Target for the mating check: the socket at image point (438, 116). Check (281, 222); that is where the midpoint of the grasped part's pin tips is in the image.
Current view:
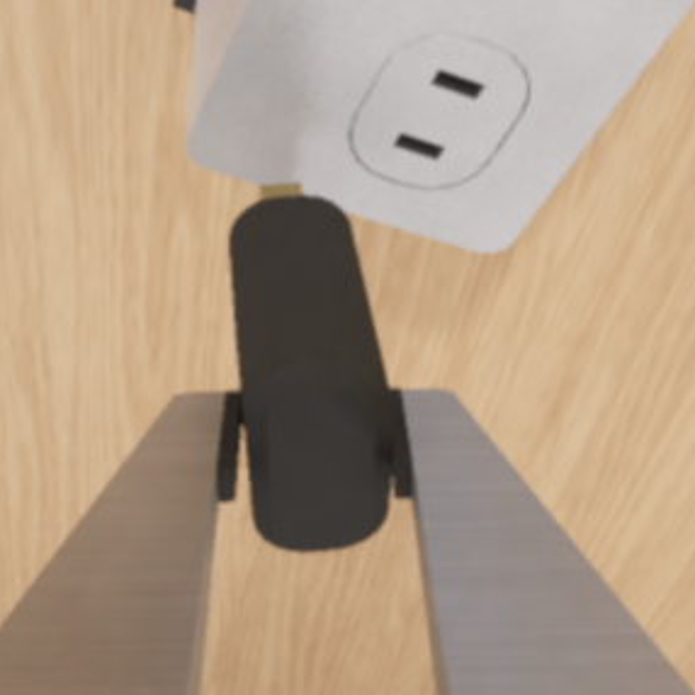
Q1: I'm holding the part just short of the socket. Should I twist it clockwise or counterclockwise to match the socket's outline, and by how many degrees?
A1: Clockwise, 23 degrees.
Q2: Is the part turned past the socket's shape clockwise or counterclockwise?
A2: counterclockwise
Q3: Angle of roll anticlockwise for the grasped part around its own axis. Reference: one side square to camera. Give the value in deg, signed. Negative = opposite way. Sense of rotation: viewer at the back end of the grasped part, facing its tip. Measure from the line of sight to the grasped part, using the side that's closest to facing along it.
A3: -6
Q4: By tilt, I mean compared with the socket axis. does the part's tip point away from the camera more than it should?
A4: yes
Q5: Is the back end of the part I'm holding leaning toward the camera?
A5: Yes.
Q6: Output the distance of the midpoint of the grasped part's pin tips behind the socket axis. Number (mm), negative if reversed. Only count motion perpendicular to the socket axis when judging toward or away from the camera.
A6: 15.3
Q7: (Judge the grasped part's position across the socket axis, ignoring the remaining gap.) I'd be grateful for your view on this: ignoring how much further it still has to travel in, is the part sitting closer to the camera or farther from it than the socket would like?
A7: farther
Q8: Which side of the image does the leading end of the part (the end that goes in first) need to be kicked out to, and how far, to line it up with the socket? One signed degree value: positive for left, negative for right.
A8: -6°
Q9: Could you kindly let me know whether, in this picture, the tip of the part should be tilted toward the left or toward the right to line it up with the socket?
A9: The tip should be tilted toward the right.
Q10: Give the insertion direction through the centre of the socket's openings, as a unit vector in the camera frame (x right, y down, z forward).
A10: [-0.02, -0.78, 0.62]
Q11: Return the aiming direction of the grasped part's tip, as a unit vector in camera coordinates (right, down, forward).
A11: [-0.11, -0.63, 0.77]
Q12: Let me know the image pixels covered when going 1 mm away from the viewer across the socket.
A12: 5.3
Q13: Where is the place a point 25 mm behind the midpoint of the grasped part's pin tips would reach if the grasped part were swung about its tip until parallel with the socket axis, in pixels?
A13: (281, 341)
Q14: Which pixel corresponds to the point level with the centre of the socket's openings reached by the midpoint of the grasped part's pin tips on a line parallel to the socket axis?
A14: (282, 200)
